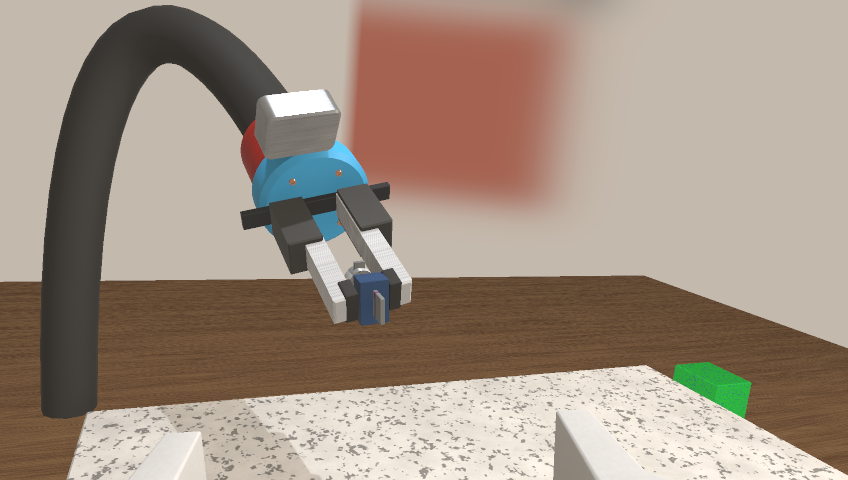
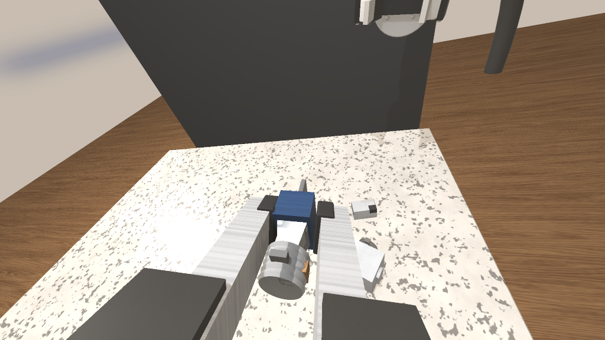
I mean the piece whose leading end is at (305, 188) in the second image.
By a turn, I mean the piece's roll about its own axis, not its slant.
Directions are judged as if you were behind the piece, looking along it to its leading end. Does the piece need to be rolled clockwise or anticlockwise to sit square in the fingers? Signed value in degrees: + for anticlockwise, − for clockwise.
-7

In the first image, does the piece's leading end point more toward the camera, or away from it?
toward

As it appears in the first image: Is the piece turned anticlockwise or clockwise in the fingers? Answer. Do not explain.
clockwise
